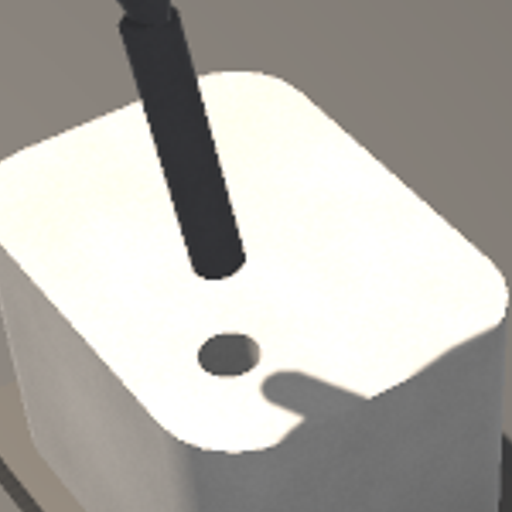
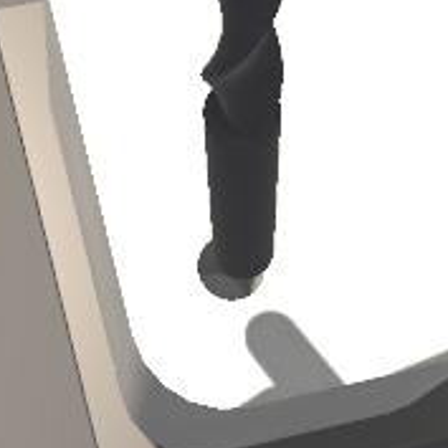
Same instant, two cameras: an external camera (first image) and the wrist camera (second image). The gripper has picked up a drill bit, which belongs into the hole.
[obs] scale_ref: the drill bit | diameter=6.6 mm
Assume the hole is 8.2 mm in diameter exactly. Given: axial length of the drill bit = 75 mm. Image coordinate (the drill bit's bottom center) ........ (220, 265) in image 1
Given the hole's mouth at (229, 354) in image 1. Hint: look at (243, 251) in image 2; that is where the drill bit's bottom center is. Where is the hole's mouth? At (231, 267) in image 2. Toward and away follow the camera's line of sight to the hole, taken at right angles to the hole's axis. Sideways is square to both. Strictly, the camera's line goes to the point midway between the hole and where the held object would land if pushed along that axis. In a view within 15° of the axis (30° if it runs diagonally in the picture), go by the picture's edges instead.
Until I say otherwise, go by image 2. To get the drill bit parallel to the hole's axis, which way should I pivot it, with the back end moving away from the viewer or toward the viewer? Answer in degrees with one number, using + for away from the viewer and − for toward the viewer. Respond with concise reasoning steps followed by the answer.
Bottom at (243, 251)
50 mm back along its center line: (241, 5)
If it were straight, that would be at (325, 61)
The difference has a component of 19.6 px away from the viewer
At about 13.26 px/mm, that's 19.6 / 13.26 = 1.5 mm
Its back end leans asin(1.5 / 50) = 2° that way, so its bottom points toward the viewer
=> -2
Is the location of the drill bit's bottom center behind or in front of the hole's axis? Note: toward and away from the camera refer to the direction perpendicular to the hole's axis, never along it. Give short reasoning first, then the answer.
Image 2: bottom at (243, 251), hole at (231, 267)
Image 1: bottom at (220, 265), hole at (229, 354)
Let g be the gap along the axis, d the offset away from image 2's camera, and s the offset to the right in image 2
s ≈ 0.6 mm
In image 2 it looks 2.0 mm out along the axis: 0.28 g + 0.96 d - 0.01 s = 2.0
In image 1 it looks 10.5 mm out along the axis: 0.73 g + 0.68 d - 0.11 s = 10.5
Solving: g = 17.2 mm, d = -2.9 mm
=> In front
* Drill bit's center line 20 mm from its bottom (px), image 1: (179, 125)
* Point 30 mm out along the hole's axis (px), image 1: (207, 163)
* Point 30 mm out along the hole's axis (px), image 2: (264, 187)
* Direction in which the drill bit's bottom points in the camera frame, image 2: [0.00, 0.18, 0.98]
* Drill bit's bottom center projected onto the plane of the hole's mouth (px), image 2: (226, 291)
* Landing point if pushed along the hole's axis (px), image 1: (232, 370)
